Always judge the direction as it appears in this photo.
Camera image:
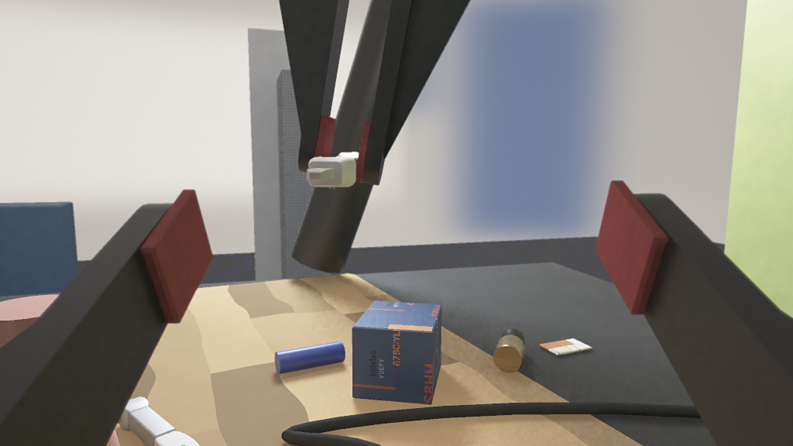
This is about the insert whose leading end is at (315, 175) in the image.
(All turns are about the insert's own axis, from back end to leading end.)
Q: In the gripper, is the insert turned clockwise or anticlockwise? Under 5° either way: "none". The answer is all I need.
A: Anticlockwise

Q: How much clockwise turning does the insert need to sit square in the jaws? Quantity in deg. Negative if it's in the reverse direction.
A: +10
